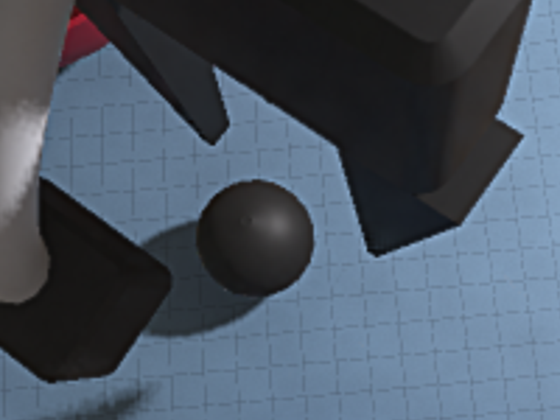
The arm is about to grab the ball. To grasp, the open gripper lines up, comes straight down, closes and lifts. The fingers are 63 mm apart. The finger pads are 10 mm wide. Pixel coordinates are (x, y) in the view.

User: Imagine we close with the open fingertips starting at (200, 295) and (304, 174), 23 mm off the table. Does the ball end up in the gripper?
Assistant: Yes
